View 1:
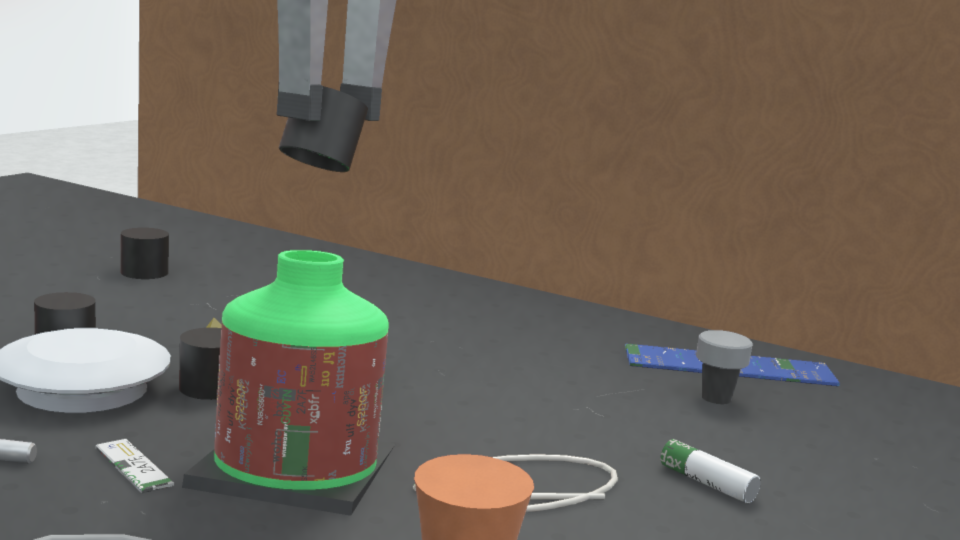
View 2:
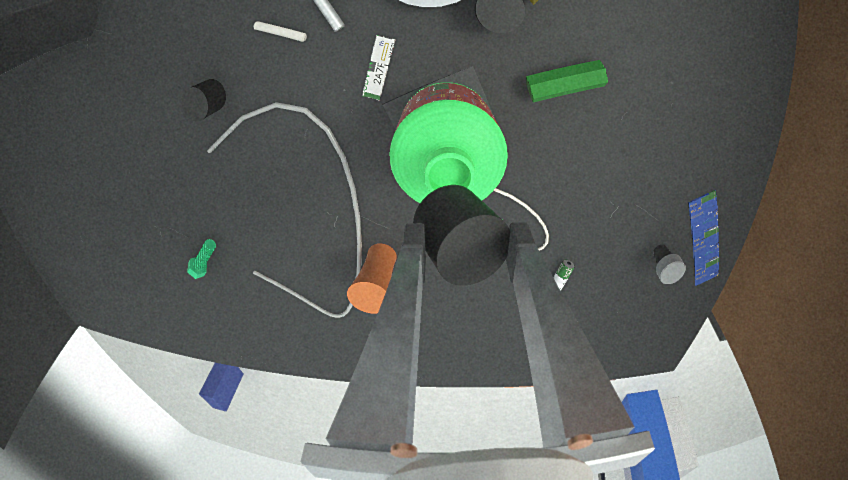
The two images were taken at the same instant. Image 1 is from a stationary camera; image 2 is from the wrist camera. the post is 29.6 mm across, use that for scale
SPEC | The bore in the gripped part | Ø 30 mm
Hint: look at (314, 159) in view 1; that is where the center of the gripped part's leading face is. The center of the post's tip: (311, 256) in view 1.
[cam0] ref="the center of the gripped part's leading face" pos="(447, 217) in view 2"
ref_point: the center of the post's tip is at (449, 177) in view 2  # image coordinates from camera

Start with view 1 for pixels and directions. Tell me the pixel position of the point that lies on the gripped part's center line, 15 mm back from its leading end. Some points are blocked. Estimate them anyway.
(323, 128)

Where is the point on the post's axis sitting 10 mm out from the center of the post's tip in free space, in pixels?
(312, 235)

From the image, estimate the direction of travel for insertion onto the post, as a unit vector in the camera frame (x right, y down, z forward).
[-0.10, 0.98, 0.19]

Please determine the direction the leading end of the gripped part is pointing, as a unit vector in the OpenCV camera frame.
[-0.27, 0.95, -0.14]

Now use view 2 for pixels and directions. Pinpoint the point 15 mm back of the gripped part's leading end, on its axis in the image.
(460, 233)

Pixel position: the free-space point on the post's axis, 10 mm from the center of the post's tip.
(450, 185)

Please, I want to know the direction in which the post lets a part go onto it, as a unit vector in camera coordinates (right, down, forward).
[0.04, -0.57, 0.82]

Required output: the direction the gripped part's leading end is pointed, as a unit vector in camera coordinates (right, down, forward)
[-0.33, -0.51, 0.79]

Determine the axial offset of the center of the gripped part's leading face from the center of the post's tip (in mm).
45

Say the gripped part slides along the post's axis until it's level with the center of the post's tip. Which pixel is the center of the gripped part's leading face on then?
(445, 176)

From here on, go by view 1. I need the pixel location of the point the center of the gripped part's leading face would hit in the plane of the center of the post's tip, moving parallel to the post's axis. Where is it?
(306, 256)

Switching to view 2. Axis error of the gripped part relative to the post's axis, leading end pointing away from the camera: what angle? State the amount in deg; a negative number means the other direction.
1

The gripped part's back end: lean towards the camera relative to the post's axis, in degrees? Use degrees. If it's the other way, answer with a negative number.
1

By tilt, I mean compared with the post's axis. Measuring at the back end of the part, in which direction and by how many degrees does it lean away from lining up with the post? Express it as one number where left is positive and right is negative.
-22°

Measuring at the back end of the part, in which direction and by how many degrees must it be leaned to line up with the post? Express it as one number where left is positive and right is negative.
+22°

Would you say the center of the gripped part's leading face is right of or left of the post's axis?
left

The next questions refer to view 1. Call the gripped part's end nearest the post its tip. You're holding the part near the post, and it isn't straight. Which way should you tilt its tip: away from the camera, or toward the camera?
away

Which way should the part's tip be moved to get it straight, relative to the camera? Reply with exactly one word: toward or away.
away

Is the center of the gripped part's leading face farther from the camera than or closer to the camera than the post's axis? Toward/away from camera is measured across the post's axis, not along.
closer

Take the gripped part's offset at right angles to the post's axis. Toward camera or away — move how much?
1 mm away from the camera.
